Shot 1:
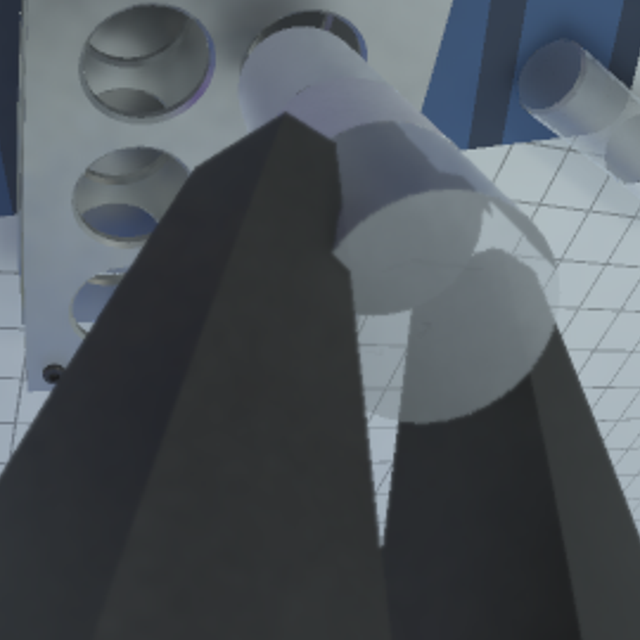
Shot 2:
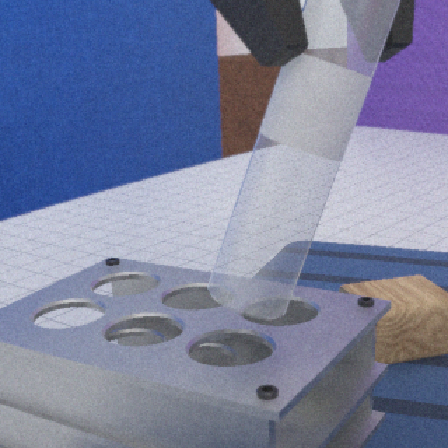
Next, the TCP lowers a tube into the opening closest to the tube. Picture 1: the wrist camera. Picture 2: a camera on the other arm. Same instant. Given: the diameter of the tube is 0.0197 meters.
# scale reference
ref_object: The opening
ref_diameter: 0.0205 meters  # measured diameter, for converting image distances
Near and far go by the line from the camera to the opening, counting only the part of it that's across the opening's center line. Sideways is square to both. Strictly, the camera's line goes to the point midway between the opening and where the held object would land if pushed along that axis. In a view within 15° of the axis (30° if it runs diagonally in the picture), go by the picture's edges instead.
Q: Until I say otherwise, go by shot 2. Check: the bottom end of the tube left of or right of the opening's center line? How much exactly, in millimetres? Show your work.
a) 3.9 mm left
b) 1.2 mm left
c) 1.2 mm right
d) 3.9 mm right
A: Tip at (245, 302), opening at (230, 346)
Gap along the axis ≈ 10.5 mm
Pushed straight in, it lands at (246, 342)
Its miss has a component of 16.2 px right
Scale that way ≈ 4.12 px/mm
Offset = 16.2 / 4.12 = 3.9 mm
Answer: d
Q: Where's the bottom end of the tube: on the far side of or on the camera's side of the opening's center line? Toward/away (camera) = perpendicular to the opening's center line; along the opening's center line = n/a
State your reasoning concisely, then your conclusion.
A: Shot 2: tip at (245, 302), opening at (230, 346)
Shot 1: tip at (301, 88), opening at (304, 69)
Let g be the gap along the axis, d the offset away from shot 2's camera, and s the offset to the right in shot 2
s ≈ 3.9 mm
In shot 2 it looks 10.4 mm out along the axis: 0.91 g + 0.41 d = 10.4
In shot 1 it looks -1.9 mm across the axis (right is positive): -1.0 d + 0.09 s = -1.9
Solving: g = 10.4 mm, d = 2.3 mm
Answer: far side
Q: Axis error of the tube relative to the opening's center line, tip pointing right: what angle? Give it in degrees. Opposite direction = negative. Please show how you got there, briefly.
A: Tip at (245, 302)
50 mm back along its center line: (316, 102)
If it were straight, that would be at (238, 91)
The difference has a component of 77.7 px right
At about 4.51 px/mm, that's 77.7 / 4.51 = 17.2 mm
Its tail end leans asin(17.2 / 50) = 20° that way, so its tip points left
Answer: -20
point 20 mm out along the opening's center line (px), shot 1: (340, 133)
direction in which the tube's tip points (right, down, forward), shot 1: [-0.17, -0.37, 0.91]
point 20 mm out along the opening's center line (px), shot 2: (227, 268)
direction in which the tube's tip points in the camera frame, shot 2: [-0.32, 0.88, 0.35]
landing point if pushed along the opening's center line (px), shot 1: (284, 56)
